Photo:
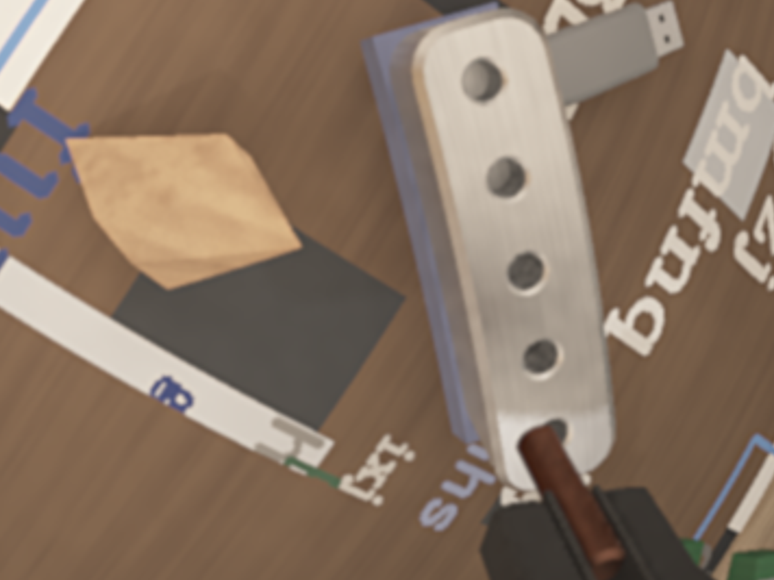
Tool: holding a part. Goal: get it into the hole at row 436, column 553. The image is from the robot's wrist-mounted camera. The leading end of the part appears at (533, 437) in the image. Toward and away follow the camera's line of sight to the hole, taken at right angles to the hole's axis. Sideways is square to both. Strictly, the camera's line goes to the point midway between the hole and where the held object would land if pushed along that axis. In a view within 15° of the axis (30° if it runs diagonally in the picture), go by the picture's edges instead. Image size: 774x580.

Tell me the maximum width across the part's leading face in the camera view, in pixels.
32 px
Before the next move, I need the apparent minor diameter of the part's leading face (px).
20 px
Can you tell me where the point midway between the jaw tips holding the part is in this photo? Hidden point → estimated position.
(561, 513)
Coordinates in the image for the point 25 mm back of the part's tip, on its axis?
(594, 551)
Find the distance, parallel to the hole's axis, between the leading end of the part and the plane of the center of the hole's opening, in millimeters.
20.4 mm
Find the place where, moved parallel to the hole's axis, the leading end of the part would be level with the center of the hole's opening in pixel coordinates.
(500, 384)
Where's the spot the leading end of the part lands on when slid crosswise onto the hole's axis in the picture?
(591, 492)
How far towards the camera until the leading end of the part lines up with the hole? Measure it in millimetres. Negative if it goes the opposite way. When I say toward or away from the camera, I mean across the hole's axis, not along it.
-16.7
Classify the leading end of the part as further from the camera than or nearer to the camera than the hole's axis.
nearer
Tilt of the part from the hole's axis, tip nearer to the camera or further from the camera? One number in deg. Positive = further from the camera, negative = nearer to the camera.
-11
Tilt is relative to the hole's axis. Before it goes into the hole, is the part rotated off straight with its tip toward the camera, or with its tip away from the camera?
It's rotated with its tip toward the camera.
